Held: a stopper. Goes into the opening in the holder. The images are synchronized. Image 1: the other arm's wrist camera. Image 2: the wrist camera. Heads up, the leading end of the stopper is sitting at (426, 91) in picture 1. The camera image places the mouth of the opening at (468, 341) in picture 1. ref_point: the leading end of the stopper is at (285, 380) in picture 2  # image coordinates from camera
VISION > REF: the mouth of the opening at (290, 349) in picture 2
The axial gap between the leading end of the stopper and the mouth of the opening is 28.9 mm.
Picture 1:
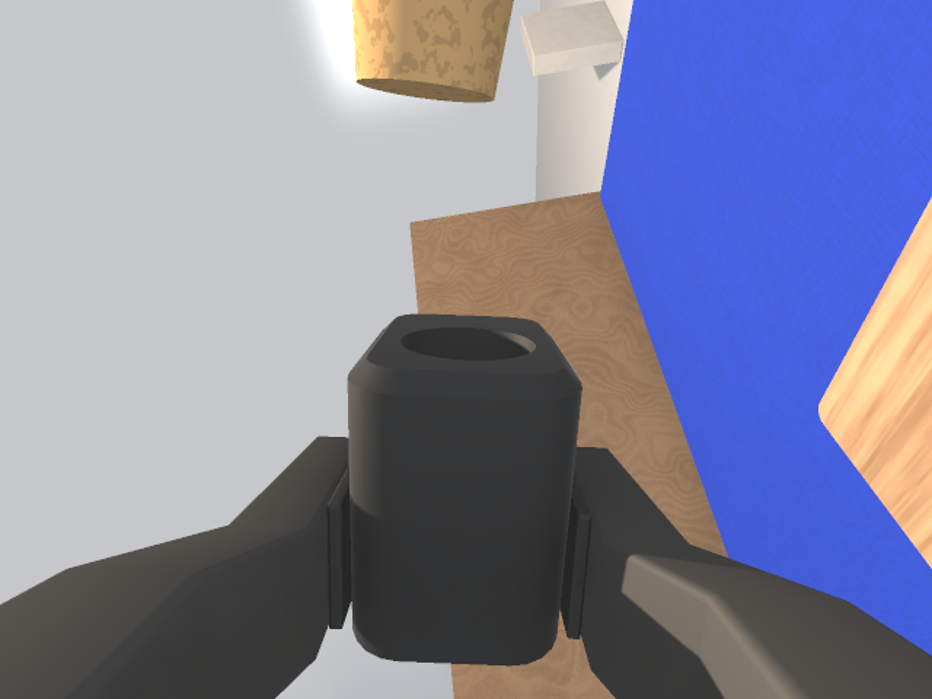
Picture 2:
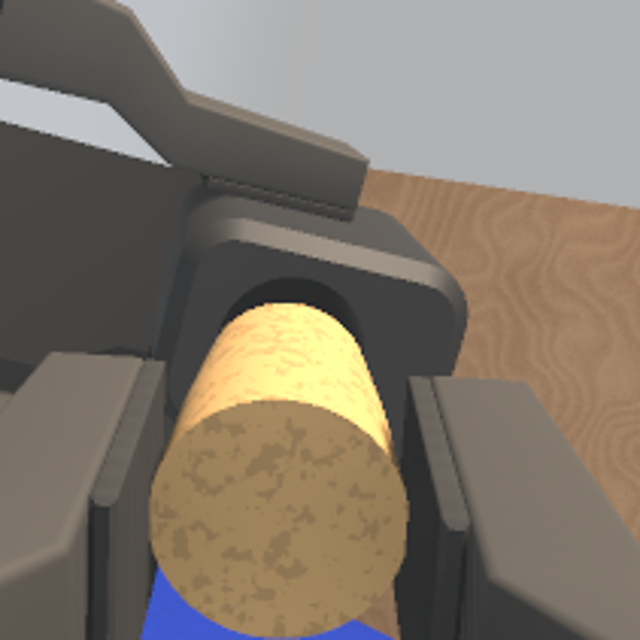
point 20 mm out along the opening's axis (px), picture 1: (474, 182)
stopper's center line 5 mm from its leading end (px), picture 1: (430, 38)
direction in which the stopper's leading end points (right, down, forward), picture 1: [-0.11, 0.93, 0.34]
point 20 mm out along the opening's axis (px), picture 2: (309, 412)
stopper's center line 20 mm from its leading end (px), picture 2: (279, 487)
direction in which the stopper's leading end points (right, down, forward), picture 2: [0.05, -0.19, 0.98]
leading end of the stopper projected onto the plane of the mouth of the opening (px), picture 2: (263, 295)
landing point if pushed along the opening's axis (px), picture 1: (421, 349)
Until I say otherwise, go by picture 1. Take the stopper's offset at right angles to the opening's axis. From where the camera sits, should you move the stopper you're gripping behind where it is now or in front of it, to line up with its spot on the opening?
Behind
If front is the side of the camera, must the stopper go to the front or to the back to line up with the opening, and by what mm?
To the back, 4.6 mm.
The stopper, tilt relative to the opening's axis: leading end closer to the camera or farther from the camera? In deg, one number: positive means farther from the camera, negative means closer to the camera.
6
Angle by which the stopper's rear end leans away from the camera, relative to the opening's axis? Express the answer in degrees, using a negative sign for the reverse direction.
-6
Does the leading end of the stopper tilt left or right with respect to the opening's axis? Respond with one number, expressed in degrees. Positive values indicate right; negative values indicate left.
-4
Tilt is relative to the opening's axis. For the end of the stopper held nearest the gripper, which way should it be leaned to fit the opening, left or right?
left
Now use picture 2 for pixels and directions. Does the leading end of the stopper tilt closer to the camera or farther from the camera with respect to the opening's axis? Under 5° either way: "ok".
ok
